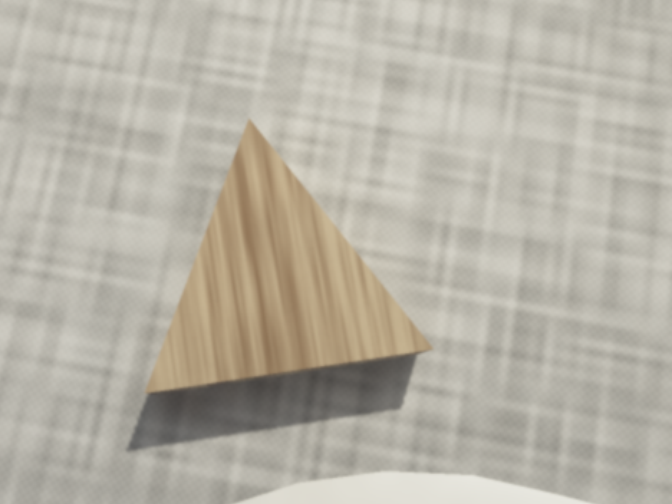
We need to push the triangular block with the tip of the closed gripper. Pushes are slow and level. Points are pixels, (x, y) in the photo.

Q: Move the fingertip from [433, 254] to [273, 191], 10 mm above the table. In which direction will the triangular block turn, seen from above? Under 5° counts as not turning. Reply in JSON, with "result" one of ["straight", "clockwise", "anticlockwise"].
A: {"result": "anticlockwise"}
